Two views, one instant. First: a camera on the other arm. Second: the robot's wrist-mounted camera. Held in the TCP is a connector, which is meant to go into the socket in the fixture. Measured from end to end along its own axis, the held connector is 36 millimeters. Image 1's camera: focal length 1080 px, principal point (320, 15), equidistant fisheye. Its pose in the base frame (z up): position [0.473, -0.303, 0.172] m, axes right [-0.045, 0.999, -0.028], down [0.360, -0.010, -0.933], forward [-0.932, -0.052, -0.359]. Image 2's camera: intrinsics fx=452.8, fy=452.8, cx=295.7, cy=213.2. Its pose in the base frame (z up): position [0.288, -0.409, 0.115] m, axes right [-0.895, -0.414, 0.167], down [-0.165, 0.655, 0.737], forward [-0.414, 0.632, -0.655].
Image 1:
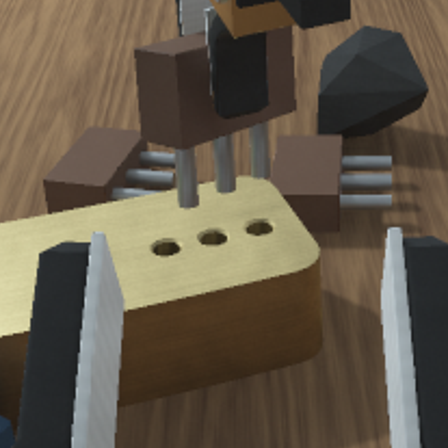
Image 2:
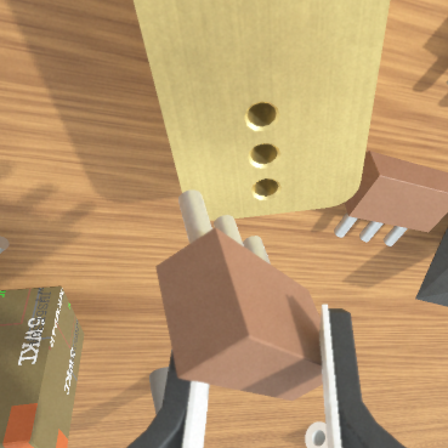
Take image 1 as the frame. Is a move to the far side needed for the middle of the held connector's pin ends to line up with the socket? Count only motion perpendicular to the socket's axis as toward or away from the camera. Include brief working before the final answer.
Image 1: leading end at (226, 189), socket at (213, 236)
Image 2: leading end at (223, 222), socket at (264, 156)
Let g be the gap along the axis, d the offset away from image 1's camera, and s the offset to the right in image 1
s ≈ 4.0 mm
In image 1 it looks 10.5 mm out along the axis: 0.84 g + 0.54 d = 10.5
In image 2 it looks -11.6 mm across the axis (right is positive): 0.94 d - 0.34 s = -11.6
Solving: g = 19.5 mm, d = -10.9 mm
Answer: Yes
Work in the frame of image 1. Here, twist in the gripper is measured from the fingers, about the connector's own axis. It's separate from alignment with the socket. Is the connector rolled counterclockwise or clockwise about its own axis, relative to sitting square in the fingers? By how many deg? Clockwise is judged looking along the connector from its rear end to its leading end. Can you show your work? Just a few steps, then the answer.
Across its leading end, its midline runs from (181, 207) to (267, 173)
Square in the fingers, that would run from (166, 199) to (283, 180)
So it's rolled about 29° counterclockwise
Answer: Counterclockwise, 29°
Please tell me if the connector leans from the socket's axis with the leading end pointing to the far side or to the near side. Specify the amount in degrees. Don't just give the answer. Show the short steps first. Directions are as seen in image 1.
If it were straight, the connector would be seen about 60° from end-on
It's seen about 71° from end-on
Its rear end leans 71 - 60 = 11° to the far side, so its leading end points to the near side
Answer: Near side, 11°
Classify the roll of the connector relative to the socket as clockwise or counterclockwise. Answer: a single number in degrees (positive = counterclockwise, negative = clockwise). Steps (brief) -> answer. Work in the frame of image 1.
Across its leading end, its midline runs from (181, 207) to (267, 173)
Matched to the socket, that would run from (166, 199) to (284, 180)
So it's rolled about 30° counterclockwise
Answer: 30
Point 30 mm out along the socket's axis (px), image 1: (204, 129)
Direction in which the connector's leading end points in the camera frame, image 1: [0.04, 0.98, 0.18]
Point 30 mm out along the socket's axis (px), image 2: (281, 249)
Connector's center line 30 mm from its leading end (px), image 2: (264, 344)
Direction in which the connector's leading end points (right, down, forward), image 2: [-0.34, -0.74, 0.58]
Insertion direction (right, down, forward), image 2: [-0.17, -0.74, 0.65]
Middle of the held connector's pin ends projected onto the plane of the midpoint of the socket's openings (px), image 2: (219, 164)
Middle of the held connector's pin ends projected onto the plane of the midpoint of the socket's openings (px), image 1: (231, 259)
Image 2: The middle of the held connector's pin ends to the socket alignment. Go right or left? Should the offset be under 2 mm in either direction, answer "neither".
Right
